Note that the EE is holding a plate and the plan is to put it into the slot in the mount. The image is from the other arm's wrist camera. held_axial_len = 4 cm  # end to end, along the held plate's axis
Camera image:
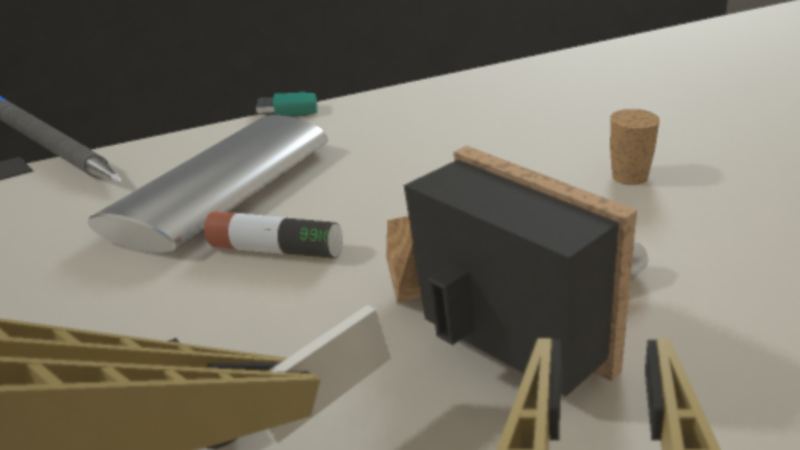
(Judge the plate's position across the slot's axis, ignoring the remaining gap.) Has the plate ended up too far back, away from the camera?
Yes
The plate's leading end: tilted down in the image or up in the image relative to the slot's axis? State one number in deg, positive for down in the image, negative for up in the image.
-3
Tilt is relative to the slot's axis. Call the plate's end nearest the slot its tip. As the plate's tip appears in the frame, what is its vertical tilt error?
Tip tilted up
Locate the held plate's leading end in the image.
[379, 332]
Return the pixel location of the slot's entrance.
[440, 313]
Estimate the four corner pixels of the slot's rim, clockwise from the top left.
[431, 284], [441, 289], [448, 340], [438, 334]
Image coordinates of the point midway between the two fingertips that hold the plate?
[298, 386]
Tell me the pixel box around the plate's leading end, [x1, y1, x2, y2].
[367, 304, 391, 358]
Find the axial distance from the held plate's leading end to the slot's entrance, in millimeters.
17.7
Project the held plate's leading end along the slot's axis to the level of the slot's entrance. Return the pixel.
[425, 303]
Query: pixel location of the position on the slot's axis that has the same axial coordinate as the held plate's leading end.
[394, 342]
